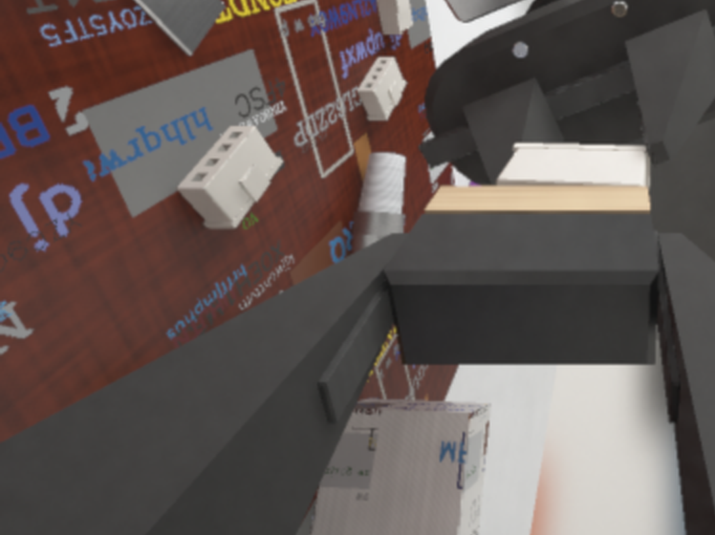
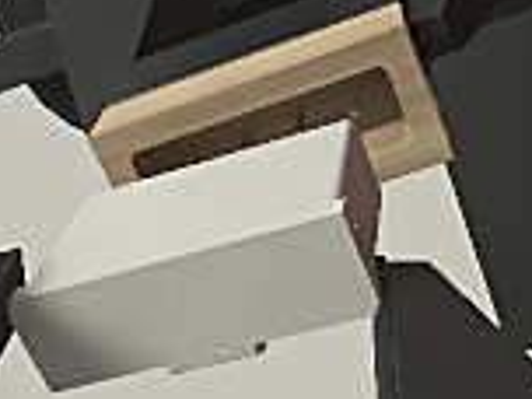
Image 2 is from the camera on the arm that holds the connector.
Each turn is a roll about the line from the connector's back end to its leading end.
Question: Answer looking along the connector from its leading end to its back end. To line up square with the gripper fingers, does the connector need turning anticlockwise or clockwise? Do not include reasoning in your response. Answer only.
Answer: anticlockwise

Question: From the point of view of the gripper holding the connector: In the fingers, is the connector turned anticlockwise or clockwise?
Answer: anticlockwise

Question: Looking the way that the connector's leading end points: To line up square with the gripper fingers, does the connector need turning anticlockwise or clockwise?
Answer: clockwise
